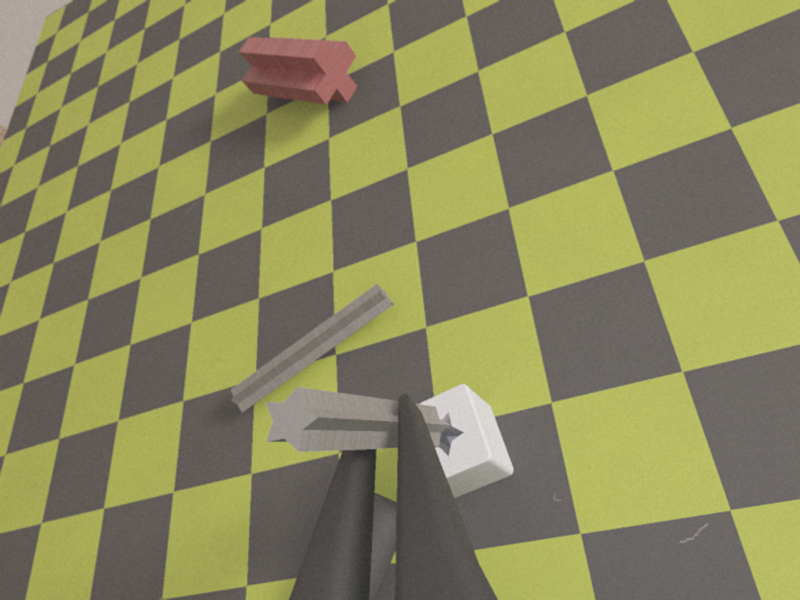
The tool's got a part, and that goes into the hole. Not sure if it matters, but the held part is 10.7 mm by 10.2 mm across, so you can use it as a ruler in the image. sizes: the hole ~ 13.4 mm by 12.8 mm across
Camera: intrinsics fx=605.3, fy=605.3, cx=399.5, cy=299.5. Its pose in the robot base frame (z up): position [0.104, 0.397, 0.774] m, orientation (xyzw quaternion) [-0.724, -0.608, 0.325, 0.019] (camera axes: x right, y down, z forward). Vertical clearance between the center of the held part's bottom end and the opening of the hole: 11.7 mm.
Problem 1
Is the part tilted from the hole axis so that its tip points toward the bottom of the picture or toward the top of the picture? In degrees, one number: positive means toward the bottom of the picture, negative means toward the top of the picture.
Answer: -14
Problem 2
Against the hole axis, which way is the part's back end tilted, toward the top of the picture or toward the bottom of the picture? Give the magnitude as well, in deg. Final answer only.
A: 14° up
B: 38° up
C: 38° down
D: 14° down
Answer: D
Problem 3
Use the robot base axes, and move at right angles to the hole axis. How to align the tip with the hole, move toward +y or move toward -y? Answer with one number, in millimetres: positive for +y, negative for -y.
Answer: -2
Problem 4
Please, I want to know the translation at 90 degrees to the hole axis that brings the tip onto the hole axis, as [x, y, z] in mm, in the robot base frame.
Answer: [-1.0, -1.8, 0.0]
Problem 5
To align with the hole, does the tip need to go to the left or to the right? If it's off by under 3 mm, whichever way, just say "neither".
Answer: neither
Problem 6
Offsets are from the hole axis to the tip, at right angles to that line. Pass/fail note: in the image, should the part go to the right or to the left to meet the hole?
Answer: To the left
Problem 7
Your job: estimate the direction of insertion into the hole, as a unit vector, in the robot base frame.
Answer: [0.00, 0.00, -1.00]
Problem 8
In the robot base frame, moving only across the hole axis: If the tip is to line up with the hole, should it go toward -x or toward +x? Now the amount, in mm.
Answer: 1 mm -x
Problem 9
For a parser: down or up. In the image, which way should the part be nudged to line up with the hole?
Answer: up
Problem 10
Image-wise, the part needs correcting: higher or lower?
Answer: Higher
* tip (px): (431, 426)
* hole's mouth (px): (441, 434)
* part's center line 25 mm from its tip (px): (397, 424)
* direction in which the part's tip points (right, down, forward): [0.37, 0.20, 0.90]
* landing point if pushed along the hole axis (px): (447, 436)
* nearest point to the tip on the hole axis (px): (425, 424)
